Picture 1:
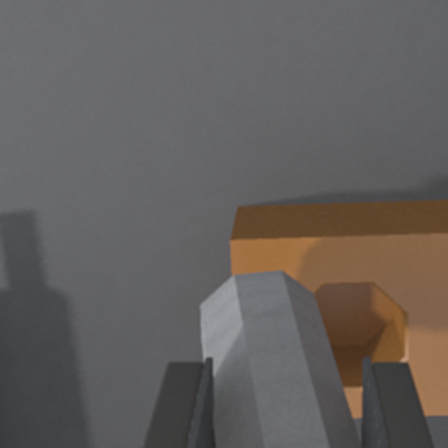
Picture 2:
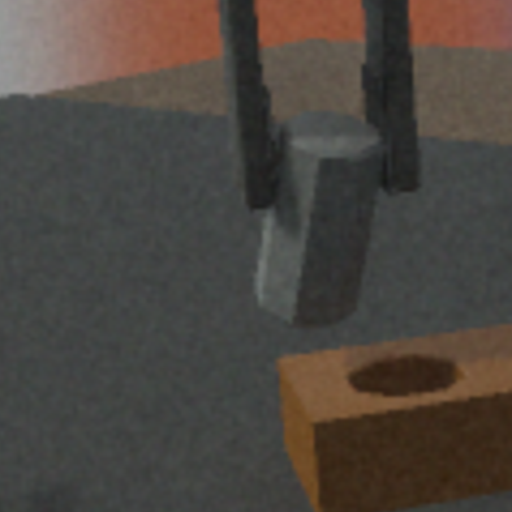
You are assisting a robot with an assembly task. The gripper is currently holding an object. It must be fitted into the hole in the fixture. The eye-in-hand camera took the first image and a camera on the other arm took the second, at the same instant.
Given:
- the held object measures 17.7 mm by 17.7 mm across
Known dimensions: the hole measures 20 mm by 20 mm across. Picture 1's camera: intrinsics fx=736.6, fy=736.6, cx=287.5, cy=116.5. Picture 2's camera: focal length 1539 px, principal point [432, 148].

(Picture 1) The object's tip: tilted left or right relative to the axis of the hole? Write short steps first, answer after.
Tip at [256, 312]
20 mm back along its center line: [277, 414]
If it were straight, that would be at [250, 381]
The difference has a component of 24.7 px right
At about 7.51 px/mm, that's 24.7 / 7.51 = 3.3 mm
Its tail end leans asin(3.3 / 20) = 9° that way, so its tip points left
So: left

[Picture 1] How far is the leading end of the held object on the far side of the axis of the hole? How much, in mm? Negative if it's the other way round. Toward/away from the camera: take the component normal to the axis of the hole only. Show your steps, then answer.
Picture 1: tip at [256, 312], hole at [349, 338]
Picture 2: tip at [304, 303], hole at [406, 374]
Let g be the gap along the axis, d the offset away from picture 1's camera, and s the offset to the right in picture 1
s ≈ -15.3 mm
In picture 1 it looks -6.0 mm out along the axis: 0.48 g + 0.87 d + 0.1 s = -6.0
In picture 2 it looks 14.2 mm out along the axis: 0.94 g - 0.34 d + 0.08 s = 14.2
Solving: g = 12.1 mm, d = -11.8 mm
So: -11.8

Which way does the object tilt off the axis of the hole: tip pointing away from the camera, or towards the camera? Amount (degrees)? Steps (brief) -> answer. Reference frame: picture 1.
Tip at [256, 312]
20 mm back along its center line: [277, 414]
If it were straight, that would be at [250, 381]
The difference has a component of 38.2 px away from the camera
At about 6.81 px/mm, that's 38.2 / 6.81 = 5.6 mm
Its tail end leans asin(5.6 / 20) = 16° that way, so its tip points towards the camera
So: towards, 16°

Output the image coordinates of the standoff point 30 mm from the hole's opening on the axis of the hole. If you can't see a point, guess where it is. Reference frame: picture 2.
[394, 214]

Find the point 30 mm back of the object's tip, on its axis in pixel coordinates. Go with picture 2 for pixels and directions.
[328, 159]

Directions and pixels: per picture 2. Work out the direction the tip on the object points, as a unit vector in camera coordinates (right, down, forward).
[-0.18, 0.89, 0.42]

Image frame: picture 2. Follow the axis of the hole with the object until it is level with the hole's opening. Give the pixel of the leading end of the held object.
[309, 366]

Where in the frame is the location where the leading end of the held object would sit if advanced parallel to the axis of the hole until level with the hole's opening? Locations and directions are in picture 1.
[259, 280]

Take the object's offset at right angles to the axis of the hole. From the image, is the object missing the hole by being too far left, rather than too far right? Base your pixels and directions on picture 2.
Yes

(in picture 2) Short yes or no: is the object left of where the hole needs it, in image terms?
Yes

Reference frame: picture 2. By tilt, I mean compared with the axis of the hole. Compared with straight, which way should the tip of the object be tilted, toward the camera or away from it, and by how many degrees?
Toward the camera, 14°

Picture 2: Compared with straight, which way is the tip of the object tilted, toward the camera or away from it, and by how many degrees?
Away from the camera, 14°
